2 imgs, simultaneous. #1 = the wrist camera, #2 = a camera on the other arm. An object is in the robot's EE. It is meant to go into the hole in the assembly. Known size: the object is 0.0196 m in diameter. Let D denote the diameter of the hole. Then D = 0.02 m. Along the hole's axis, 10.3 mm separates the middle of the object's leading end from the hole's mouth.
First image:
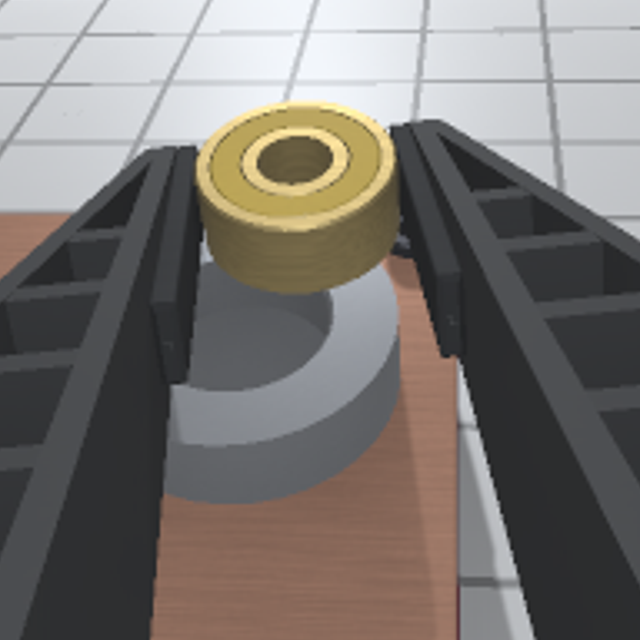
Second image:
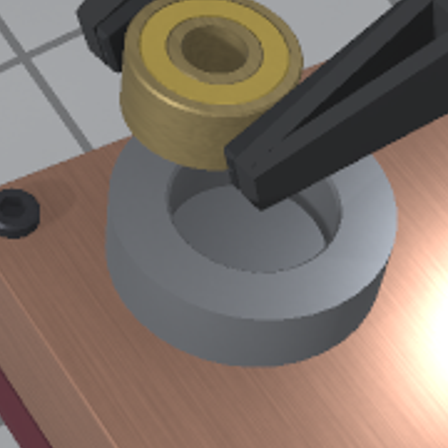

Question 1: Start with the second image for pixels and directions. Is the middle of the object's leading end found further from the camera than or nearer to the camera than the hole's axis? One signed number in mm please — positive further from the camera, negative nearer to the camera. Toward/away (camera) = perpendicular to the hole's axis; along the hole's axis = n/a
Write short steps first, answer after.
The second image: leading end at x=206, y=105, hole at x=254, y=202
The first image: leading end at x=301, y=224, hole at x=234, y=317
Let g be the gap along the axis, d the offset away from the second image's camera, and s the offset to the right in the second image
s ≈ -7.3 mm
In the second image it looks 9.6 mm out along the axis: 0.66 g + 0.75 d + 0.02 s = 9.6
In the first image it looks 8.1 mm out along the axis: 0.71 g - 0.57 d - 0.42 s = 8.1
Solving: g = 10.3 mm, d = 4.0 mm
Answer: 4.0
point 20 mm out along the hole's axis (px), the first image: x=209, y=168
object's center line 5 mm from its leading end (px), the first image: x=297, y=186
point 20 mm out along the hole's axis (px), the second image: x=277, y=78
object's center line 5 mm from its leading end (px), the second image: x=211, y=72
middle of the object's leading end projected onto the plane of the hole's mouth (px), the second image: x=197, y=167
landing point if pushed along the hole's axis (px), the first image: x=309, y=296
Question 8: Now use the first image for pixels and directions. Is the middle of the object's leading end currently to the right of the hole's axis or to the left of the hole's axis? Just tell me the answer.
right
